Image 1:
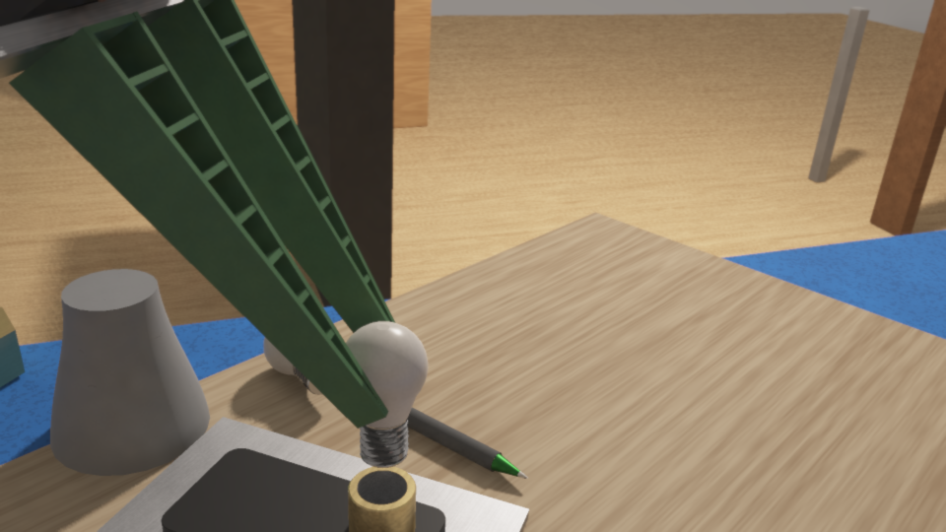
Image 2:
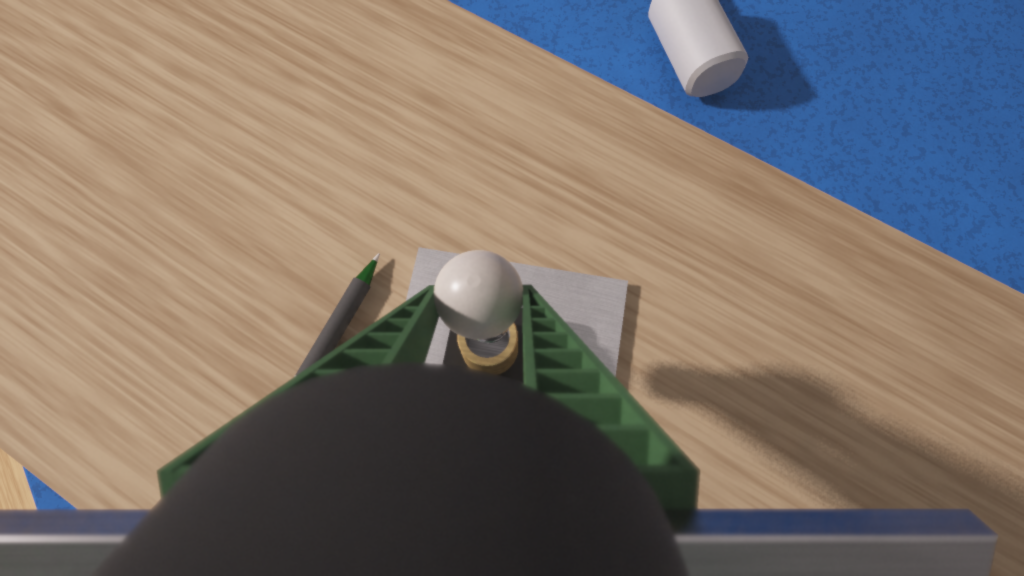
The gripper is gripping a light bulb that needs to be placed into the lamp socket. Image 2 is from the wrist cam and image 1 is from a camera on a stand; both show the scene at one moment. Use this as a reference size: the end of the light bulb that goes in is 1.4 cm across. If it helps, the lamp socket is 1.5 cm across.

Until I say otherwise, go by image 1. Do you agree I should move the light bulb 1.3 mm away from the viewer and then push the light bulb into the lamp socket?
Not yet. Swing the light bulb's upper end 2.4° toward the viewer, pivoting on its leading end. Then make that move, and slide it straight in.
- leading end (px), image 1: [384, 454]
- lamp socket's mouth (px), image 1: [382, 487]
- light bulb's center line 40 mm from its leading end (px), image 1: [383, 331]
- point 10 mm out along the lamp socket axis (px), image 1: [382, 460]
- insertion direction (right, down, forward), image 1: [-0.05, 0.90, 0.44]
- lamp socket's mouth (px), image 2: [487, 335]
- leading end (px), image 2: [488, 322]
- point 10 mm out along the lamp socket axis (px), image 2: [485, 327]
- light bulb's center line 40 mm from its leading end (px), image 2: [474, 282]
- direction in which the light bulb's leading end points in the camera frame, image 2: [0.06, 0.31, 0.95]
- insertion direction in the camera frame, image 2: [0.02, 0.33, 0.94]
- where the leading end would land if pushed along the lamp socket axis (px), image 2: [490, 333]
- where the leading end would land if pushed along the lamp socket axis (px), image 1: [383, 490]
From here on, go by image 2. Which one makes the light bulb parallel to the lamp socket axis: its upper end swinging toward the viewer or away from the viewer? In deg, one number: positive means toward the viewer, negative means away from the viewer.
-0.9
